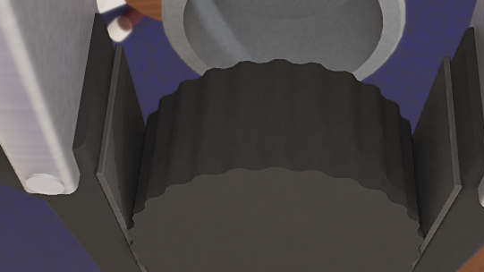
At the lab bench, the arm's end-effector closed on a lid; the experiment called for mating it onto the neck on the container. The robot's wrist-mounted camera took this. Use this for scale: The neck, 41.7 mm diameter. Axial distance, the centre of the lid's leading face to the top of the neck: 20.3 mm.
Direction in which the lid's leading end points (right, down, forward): [0.03, -0.88, 0.47]
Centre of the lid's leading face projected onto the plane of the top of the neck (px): (281, 61)
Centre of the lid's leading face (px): (278, 157)
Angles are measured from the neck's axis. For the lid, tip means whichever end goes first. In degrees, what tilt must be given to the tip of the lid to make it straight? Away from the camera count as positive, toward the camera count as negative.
-6°
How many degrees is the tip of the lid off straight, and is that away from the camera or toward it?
6°, away from the camera
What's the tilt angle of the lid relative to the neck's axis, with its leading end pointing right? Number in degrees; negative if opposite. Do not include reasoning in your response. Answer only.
0
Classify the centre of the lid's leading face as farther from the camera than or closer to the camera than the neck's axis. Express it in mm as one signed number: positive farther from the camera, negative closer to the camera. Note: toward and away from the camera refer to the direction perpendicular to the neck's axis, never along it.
+8
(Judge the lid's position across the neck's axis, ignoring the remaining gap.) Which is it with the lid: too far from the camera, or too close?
Too far from the camera, 8 mm.
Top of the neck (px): (282, 30)
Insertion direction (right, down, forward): [0.03, -0.93, 0.38]
